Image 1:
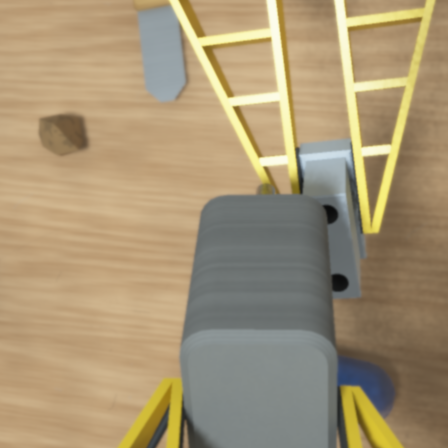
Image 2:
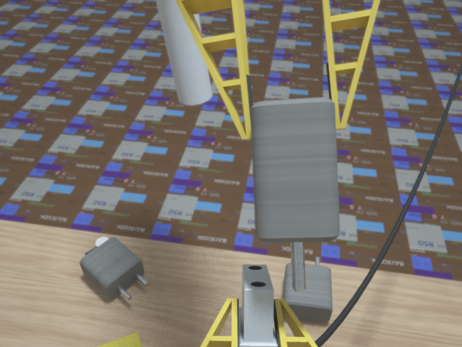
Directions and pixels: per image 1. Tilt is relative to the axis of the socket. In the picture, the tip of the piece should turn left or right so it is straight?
right

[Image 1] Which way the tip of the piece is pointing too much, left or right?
It points too much to the left.

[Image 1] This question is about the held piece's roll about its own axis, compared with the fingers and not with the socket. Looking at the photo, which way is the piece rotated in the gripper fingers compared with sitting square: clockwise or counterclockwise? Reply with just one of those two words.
counterclockwise

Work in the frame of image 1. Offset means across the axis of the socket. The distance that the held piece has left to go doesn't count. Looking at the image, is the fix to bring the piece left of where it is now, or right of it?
The fix is to bring it right.

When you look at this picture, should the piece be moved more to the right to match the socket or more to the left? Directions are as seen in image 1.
right

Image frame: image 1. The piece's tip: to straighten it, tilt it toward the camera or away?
Away, by 3°.

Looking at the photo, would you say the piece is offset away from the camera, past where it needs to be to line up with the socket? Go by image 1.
No

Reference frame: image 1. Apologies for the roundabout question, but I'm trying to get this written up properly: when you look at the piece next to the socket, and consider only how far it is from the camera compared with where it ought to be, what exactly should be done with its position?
Move it farther from the camera

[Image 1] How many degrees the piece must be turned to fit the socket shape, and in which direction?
8° counterclockwise

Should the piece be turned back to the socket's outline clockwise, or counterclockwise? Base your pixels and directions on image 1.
counterclockwise
